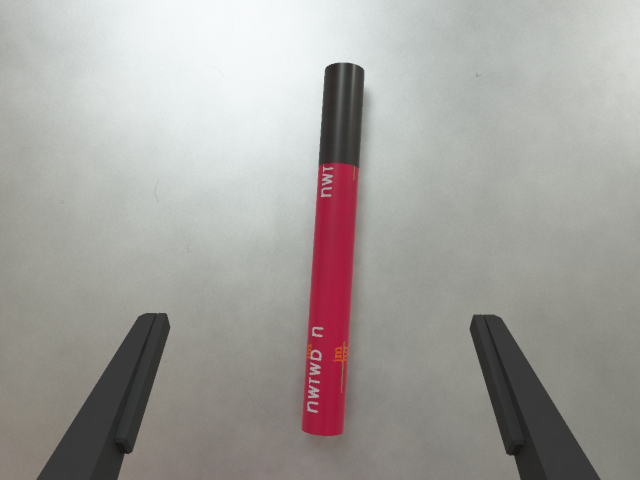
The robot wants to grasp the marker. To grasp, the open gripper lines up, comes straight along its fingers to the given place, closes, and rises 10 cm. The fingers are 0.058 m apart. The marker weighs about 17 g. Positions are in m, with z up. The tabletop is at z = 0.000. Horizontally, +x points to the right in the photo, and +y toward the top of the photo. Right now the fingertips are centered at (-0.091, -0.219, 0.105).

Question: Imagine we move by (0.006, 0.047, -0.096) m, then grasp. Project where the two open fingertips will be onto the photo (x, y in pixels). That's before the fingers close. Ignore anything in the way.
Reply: (261, 184) and (409, 185)

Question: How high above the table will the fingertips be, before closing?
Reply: 0.010 m

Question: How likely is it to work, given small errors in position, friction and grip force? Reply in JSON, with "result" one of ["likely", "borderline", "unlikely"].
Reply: {"result": "borderline"}

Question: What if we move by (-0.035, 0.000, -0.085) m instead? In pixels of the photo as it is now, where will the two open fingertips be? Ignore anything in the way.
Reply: (141, 307) and (302, 308)
